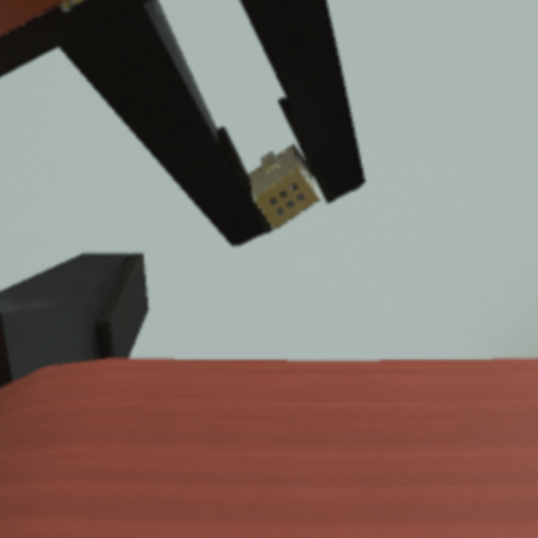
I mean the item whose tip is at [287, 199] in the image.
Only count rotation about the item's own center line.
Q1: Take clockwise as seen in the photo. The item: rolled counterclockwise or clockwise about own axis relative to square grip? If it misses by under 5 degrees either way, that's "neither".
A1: Counterclockwise

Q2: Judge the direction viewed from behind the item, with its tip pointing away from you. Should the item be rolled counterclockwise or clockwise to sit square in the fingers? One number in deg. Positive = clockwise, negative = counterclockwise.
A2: -8
